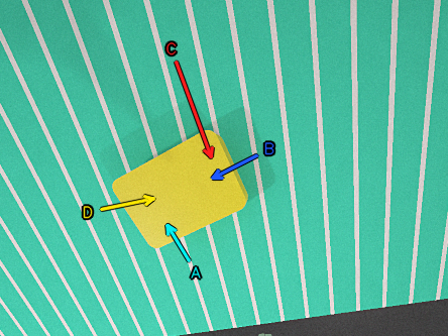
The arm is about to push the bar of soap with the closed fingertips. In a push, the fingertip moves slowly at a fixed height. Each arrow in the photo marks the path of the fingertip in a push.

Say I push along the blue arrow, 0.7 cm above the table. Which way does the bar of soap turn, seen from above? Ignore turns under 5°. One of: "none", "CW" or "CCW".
none
